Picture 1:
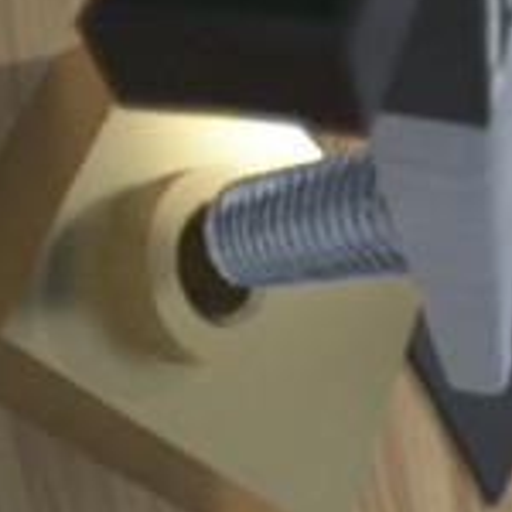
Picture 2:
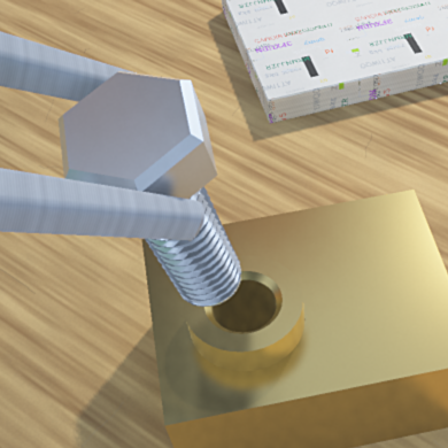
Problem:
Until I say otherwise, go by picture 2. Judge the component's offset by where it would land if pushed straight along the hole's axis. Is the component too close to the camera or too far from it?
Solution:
Too close
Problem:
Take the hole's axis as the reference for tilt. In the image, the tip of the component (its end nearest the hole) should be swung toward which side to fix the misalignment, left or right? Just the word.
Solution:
left
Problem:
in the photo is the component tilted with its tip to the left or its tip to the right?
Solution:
right
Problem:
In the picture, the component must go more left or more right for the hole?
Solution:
More right
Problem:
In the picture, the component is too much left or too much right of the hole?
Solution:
Too much left
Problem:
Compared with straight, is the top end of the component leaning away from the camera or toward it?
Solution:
Toward
